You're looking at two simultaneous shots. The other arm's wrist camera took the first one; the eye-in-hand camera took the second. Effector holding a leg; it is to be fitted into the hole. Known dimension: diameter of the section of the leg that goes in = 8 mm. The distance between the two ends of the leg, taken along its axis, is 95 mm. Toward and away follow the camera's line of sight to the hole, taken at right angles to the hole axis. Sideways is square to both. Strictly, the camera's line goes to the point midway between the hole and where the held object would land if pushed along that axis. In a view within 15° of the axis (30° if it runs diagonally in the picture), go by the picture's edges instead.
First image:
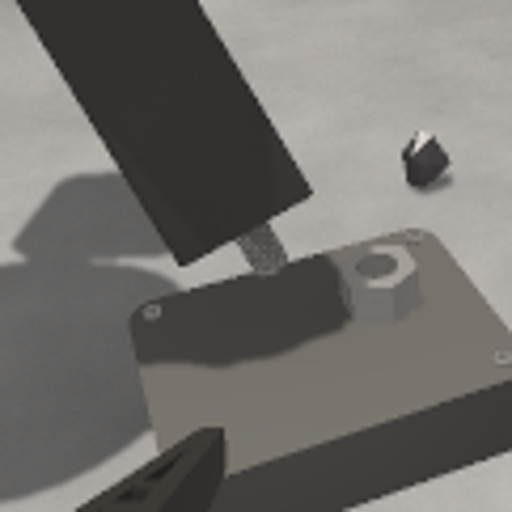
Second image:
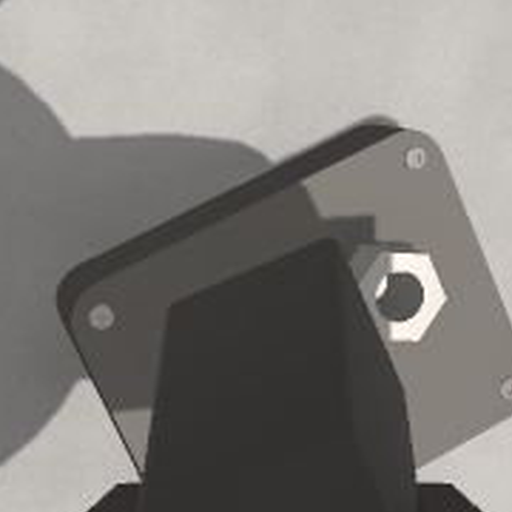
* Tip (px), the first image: (272, 264)
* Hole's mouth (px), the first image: (377, 265)
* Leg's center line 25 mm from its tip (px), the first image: (214, 170)
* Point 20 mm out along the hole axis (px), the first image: (368, 185)
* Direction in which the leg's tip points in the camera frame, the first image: [0.35, 0.75, 0.56]
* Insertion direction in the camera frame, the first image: [0.06, 0.82, 0.57]
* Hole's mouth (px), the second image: (399, 296)
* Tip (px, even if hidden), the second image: (286, 325)
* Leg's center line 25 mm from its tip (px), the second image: (286, 368)
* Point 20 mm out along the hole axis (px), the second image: (447, 319)
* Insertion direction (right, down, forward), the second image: [-0.30, -0.13, 0.95]
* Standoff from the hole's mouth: 3 mm
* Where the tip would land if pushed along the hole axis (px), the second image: (280, 321)
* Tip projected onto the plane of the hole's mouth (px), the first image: (274, 277)

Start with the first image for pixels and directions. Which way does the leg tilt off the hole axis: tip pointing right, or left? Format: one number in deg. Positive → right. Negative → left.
17

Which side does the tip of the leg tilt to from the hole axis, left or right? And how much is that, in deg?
17° right

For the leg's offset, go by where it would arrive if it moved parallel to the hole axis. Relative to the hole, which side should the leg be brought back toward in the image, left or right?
Right

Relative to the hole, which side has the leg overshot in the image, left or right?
Left

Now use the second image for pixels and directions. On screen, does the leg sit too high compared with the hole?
No

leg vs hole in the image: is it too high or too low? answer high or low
low

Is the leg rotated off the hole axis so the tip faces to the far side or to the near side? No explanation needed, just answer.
Far side

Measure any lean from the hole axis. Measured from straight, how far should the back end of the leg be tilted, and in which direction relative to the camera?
14°, away from the camera
